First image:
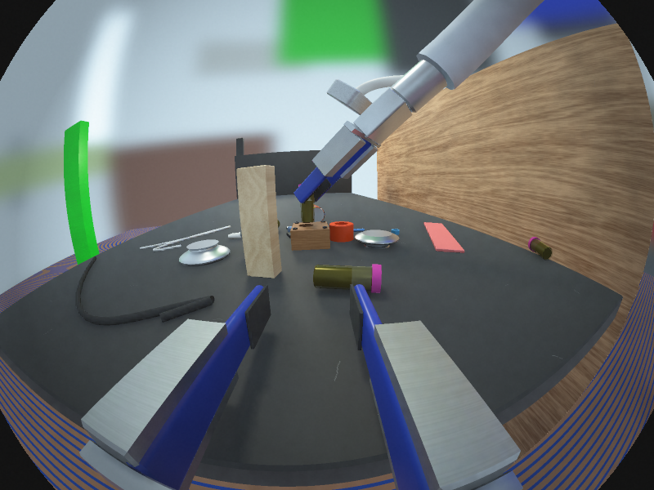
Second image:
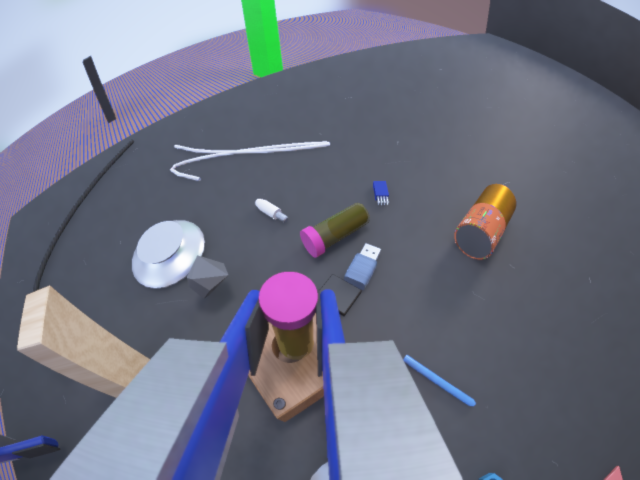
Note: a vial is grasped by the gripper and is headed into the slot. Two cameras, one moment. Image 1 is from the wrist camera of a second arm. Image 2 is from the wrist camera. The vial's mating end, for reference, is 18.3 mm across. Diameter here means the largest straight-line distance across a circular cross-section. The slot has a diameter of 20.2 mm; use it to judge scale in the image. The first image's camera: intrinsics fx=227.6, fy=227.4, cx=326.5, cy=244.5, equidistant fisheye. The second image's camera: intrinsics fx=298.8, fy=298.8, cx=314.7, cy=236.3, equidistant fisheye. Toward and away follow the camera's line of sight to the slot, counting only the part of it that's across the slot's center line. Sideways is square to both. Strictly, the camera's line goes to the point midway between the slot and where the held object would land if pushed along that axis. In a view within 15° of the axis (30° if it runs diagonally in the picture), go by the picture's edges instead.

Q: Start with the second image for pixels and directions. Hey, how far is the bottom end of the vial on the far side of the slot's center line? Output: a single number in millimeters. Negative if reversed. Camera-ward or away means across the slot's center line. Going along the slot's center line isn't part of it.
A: -2
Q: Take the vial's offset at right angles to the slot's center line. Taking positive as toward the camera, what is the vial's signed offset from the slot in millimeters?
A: +2 mm
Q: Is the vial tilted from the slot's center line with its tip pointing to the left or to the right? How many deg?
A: Left, 4 degrees
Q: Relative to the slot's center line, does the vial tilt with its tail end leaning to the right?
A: Yes
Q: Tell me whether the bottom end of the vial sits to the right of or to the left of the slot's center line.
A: Right
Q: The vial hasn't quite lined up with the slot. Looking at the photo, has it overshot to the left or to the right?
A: It has overshot to the right.
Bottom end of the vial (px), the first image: [308, 222]
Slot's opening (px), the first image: [306, 225]
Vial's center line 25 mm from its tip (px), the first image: [307, 203]
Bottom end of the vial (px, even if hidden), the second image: [296, 343]
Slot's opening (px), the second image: [290, 345]
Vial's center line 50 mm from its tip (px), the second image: [288, 296]
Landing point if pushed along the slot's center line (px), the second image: [297, 345]
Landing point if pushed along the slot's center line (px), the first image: [308, 224]
